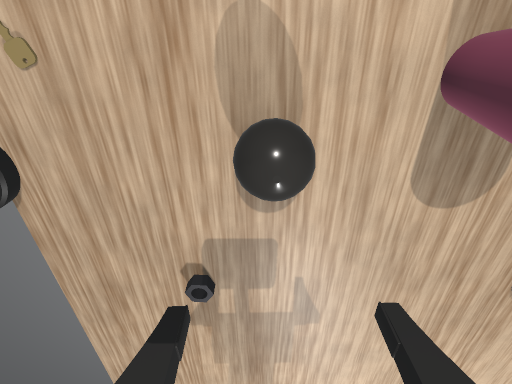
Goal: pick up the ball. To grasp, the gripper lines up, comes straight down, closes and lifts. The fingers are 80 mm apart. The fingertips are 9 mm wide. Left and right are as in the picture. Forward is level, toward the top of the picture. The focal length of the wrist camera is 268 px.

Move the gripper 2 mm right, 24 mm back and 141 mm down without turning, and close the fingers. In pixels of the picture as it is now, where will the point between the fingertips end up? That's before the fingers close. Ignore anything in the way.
(269, 192)

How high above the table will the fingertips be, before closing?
34 mm

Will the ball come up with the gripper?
No

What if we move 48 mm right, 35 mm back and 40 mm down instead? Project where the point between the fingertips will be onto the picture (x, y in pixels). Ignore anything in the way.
(350, 289)

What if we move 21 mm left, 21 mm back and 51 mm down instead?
(240, 259)
